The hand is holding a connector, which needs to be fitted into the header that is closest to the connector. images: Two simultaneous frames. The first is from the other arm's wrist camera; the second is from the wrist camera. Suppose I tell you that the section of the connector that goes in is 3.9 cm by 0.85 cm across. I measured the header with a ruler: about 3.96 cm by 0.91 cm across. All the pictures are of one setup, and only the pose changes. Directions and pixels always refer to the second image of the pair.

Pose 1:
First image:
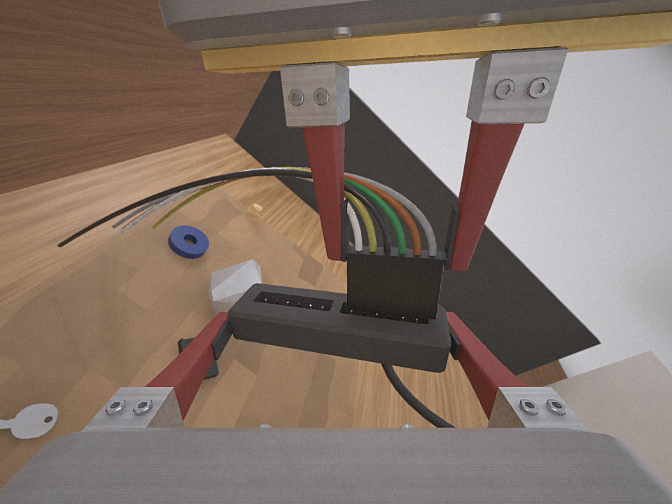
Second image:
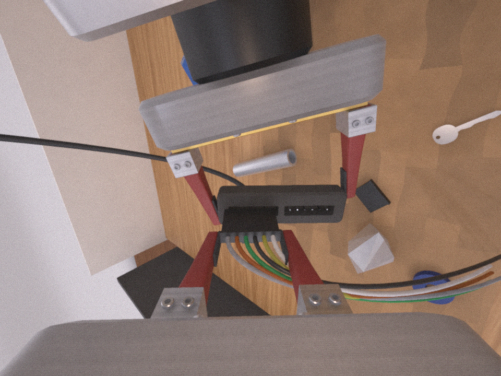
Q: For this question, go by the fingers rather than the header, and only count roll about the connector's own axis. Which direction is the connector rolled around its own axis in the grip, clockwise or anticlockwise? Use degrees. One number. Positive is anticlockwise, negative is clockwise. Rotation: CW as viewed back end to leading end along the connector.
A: 0.0

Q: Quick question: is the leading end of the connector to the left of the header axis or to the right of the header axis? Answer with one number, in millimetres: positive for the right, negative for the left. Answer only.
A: -3

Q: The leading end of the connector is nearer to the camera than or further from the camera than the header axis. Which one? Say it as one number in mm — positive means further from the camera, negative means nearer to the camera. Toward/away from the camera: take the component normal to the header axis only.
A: 0

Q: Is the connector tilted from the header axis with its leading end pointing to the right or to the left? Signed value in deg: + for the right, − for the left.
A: -0.5

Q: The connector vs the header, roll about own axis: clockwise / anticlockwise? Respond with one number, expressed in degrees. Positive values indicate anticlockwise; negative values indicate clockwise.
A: 0.6
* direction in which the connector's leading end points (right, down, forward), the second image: [-0.02, -0.48, 0.87]

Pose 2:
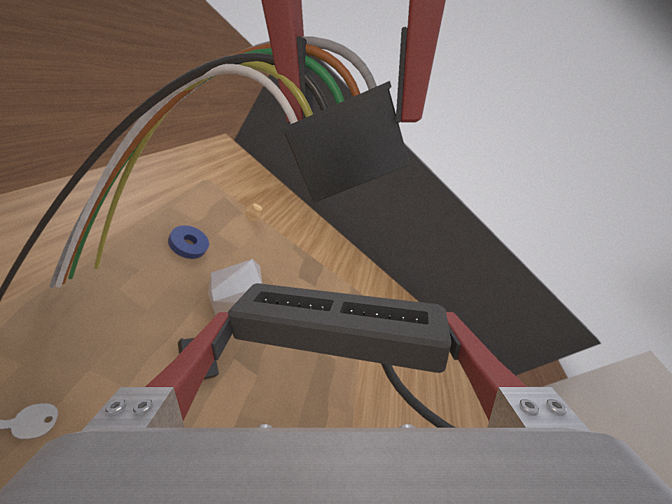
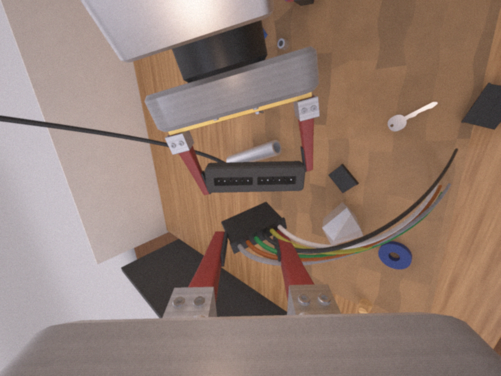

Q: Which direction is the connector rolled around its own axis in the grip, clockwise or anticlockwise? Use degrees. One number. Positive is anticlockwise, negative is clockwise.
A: 14.1

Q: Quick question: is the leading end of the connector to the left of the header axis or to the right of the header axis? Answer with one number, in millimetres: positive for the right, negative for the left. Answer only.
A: 13

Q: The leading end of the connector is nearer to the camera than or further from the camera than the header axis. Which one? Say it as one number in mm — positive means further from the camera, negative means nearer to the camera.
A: 3

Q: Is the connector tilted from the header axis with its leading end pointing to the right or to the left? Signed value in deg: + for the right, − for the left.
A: -20.3

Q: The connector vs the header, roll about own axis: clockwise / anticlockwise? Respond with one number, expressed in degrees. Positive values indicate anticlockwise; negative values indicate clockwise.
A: 14.1
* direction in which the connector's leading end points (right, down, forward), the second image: [-0.36, -0.39, 0.85]

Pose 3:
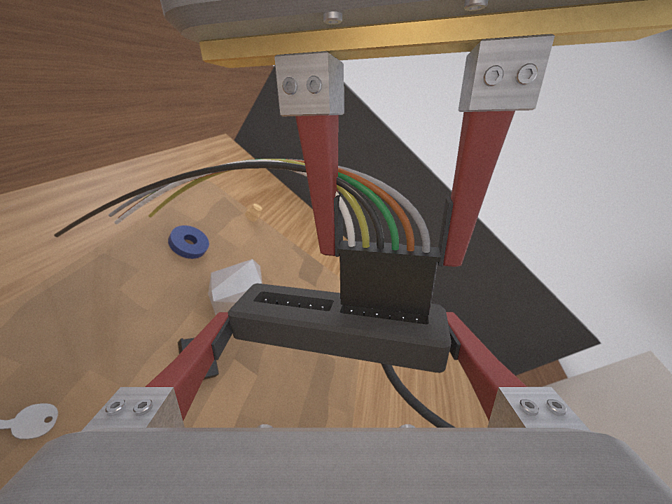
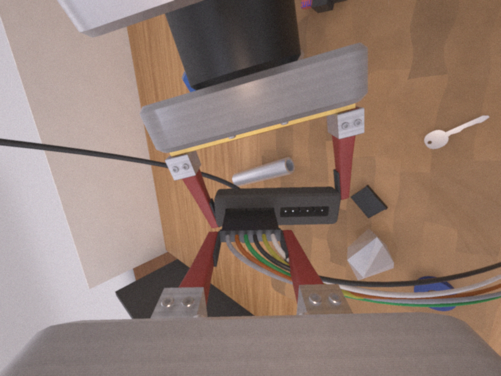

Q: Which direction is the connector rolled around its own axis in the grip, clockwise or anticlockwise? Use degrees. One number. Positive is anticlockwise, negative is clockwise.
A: 0.0

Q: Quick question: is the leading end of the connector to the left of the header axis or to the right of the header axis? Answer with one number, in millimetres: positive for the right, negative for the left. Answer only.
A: 0

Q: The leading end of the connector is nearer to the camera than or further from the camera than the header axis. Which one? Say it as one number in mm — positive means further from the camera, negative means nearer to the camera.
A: 0

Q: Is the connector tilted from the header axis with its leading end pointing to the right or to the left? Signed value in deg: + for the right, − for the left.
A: 0.0

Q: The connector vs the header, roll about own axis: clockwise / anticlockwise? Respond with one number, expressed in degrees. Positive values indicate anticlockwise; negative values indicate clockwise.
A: 0.0
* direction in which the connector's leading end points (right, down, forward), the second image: [-0.01, -0.38, 0.93]

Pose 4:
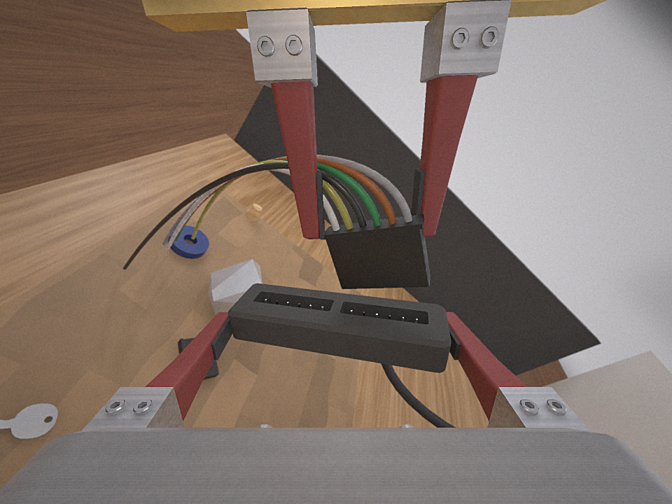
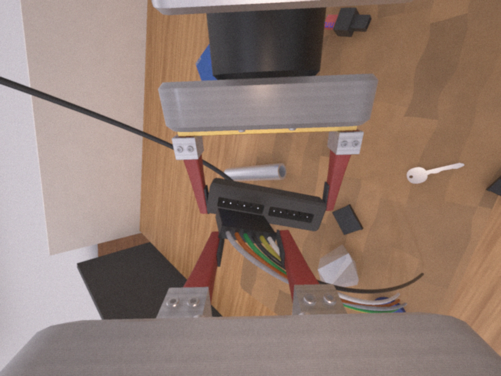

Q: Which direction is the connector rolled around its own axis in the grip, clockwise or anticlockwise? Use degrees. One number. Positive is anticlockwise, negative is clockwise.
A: -18.4

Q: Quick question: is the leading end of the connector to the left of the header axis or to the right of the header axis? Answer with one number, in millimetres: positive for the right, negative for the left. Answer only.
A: 0

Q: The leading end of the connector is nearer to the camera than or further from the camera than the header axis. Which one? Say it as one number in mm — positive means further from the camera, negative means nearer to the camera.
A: 2

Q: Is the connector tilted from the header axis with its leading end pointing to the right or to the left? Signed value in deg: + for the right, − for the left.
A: -14.2

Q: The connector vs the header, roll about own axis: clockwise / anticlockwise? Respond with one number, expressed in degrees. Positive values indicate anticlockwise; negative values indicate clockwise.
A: -6.1
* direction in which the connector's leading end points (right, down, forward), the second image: [-0.25, -0.35, 0.90]

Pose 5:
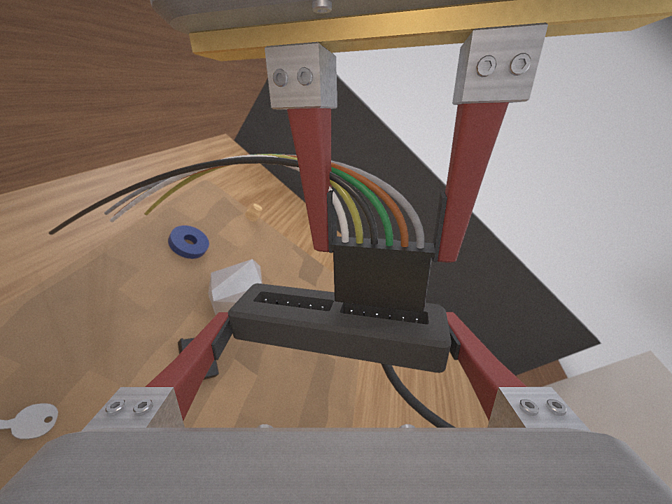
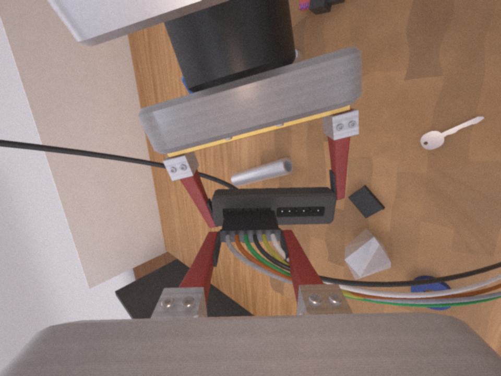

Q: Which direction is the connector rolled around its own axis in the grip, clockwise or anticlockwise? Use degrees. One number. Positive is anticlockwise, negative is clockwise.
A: 0.0

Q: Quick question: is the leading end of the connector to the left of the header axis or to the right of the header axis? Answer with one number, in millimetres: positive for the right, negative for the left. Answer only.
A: 2

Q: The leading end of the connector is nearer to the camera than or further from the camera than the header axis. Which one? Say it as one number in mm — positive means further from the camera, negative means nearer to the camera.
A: -1

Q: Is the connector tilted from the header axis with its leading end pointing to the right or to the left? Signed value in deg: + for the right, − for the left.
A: 0.0

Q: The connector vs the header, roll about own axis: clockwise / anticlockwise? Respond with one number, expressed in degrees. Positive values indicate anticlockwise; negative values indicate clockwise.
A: 0.0
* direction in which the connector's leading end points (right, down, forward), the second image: [-0.01, -0.38, 0.93]
